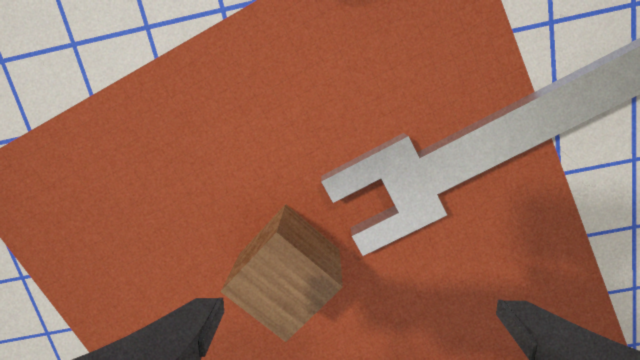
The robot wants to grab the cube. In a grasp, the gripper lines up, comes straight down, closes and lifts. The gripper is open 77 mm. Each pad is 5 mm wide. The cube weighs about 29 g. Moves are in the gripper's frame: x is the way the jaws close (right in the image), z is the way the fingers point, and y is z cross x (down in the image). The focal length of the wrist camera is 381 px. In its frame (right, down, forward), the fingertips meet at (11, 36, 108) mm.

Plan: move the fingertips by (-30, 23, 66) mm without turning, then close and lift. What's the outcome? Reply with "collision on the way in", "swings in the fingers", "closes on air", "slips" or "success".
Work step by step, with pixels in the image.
Open fingertips: (200, 267) and (364, 268)
Their height above the table: 17 mm
Way in: clear.
The fingers overlap it by 19 mm from their tips.
Width at the pads: 51 mm
Once gripped, the pads press on it head-on.
Weight: about 29 g
Center of mass: (285, 268), 1 mm horizontally from the middle of where it's gripped
The pads can hold that.
Answer: success
